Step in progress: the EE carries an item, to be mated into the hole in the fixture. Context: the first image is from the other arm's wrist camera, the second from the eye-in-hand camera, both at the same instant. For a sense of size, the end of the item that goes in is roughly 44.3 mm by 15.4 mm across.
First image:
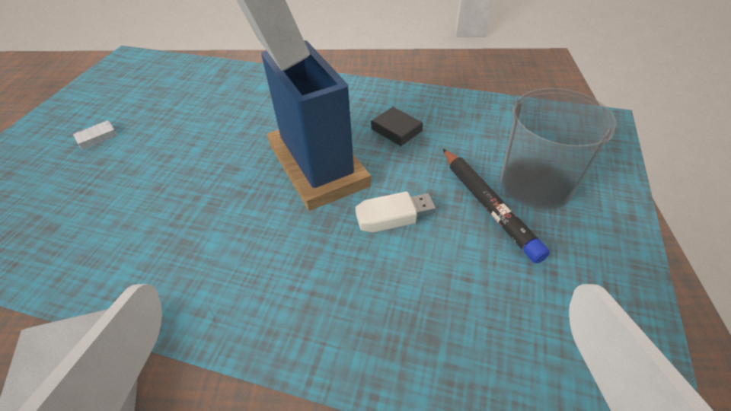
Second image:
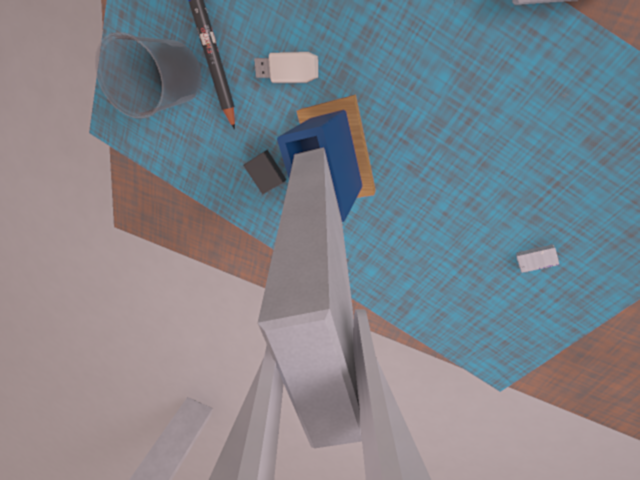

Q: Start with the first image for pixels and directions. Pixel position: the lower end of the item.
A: [282, 47]
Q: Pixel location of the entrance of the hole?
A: [302, 68]
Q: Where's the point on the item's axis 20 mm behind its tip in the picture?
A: [263, 9]
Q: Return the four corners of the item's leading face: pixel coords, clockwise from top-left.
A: [261, 39], [281, 27], [307, 57], [284, 70]
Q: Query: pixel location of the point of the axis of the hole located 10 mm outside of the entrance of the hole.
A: [299, 50]
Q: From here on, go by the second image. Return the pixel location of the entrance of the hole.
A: [312, 180]
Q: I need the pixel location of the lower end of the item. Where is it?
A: [319, 189]
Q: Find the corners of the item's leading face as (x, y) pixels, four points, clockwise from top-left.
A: [298, 156], [321, 150], [339, 220], [317, 225]
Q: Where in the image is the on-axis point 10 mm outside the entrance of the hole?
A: [307, 186]
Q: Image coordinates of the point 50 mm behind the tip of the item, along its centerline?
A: [319, 232]
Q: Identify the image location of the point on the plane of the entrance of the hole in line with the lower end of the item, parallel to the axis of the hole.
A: [325, 182]
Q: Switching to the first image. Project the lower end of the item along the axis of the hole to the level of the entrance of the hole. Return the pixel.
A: [287, 69]
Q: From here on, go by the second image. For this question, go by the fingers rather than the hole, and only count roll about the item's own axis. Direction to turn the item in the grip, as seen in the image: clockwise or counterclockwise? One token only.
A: clockwise
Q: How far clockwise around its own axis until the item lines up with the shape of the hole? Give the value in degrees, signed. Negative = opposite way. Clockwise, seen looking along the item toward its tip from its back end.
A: -2
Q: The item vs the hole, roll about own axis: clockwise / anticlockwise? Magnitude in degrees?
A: Clockwise, 2 degrees
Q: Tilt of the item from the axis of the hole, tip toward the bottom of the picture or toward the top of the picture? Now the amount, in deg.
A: 0 degrees
